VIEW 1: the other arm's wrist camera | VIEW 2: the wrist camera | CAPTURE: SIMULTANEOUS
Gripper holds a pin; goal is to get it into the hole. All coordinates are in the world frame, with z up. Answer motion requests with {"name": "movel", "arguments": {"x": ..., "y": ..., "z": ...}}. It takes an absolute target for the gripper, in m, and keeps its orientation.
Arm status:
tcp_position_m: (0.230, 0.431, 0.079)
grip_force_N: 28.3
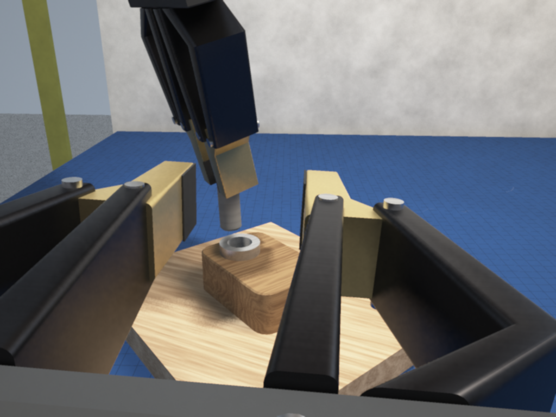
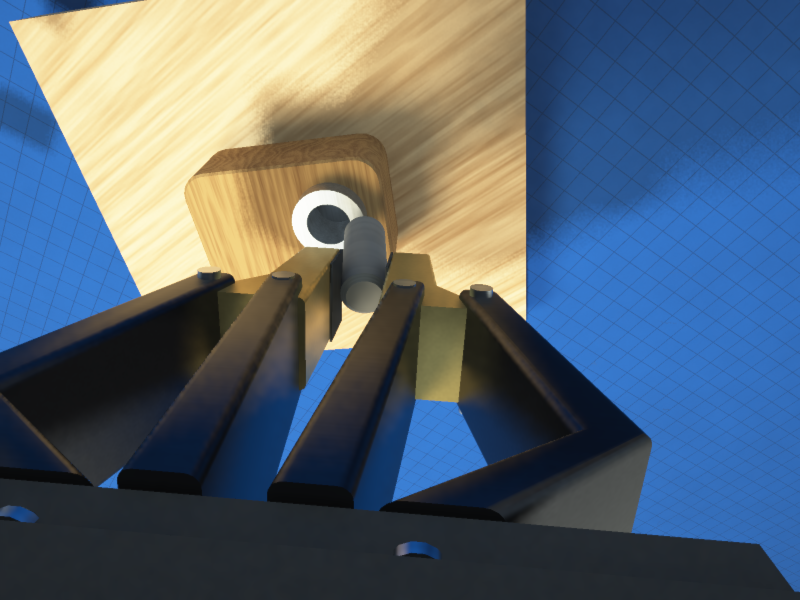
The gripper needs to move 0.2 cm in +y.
{"name": "movel", "arguments": {"x": 0.230, "y": 0.433, "z": 0.079}}
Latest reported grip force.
28.3 N
